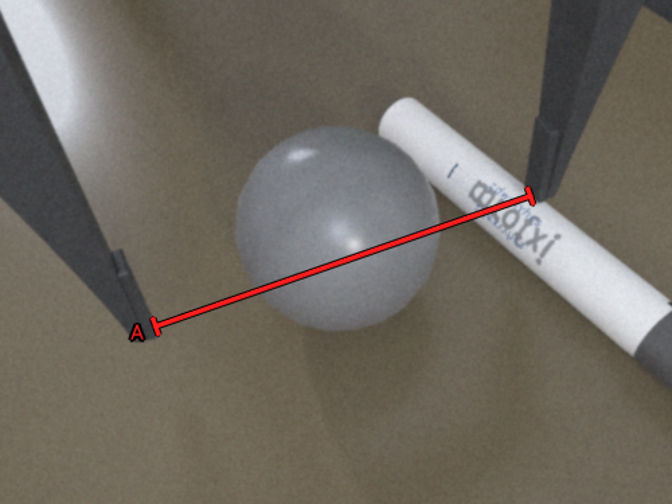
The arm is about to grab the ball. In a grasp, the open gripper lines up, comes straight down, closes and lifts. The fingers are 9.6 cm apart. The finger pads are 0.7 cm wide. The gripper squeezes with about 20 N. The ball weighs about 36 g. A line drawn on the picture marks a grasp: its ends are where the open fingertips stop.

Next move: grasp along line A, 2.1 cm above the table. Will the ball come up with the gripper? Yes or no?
Yes
